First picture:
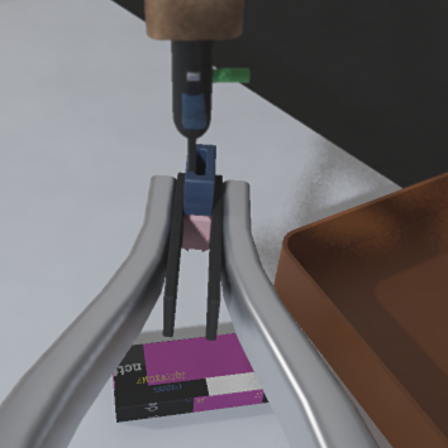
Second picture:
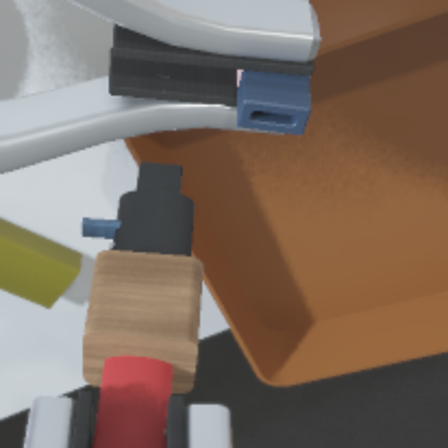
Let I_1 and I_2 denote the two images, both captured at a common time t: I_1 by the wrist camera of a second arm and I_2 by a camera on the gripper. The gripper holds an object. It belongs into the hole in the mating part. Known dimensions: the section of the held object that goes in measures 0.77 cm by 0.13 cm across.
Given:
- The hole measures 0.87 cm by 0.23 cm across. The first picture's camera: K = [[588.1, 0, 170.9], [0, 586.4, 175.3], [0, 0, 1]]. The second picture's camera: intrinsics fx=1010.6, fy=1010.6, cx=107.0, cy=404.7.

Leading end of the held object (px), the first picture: (191, 157)
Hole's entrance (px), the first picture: (201, 161)
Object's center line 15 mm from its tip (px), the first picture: (192, 86)
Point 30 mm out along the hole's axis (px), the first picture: (209, 40)
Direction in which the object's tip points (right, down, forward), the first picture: [0.02, 0.72, 0.69]
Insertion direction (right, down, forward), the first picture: [-0.02, 0.74, 0.68]
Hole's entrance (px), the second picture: (273, 119)
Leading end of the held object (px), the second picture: (161, 166)
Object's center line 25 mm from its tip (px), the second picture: (149, 267)
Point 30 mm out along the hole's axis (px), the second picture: (276, 232)
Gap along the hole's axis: 18.9 mm
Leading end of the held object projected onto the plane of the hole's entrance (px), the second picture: (165, 97)
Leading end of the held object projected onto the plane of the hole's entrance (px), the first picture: (187, 230)
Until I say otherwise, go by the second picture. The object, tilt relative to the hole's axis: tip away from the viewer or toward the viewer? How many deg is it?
Away, 2 deg
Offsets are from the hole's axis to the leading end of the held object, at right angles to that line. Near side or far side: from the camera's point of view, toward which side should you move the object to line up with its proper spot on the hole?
Far side
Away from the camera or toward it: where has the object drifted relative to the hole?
Toward it
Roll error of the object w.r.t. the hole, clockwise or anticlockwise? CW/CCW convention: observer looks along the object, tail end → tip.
Anticlockwise
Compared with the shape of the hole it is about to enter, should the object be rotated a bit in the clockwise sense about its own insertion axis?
Yes
